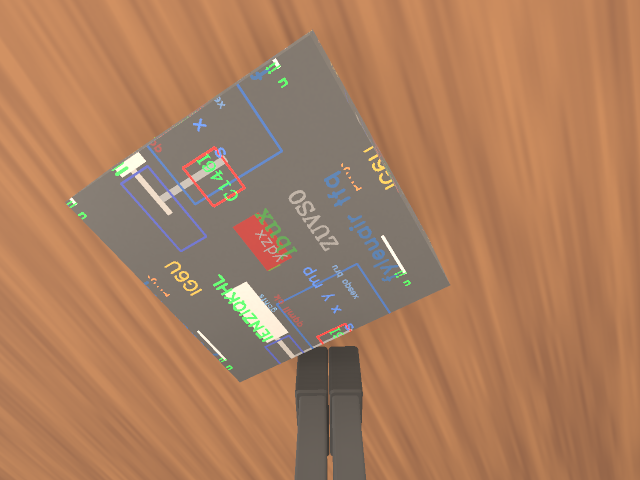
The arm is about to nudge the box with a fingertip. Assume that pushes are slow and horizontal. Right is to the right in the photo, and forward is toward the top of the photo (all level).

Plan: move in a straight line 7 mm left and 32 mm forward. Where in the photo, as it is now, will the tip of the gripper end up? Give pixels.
(302, 287)

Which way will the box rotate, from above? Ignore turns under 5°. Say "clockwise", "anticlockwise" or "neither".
neither

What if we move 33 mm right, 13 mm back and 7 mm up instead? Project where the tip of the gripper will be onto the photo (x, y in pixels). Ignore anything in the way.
(441, 429)
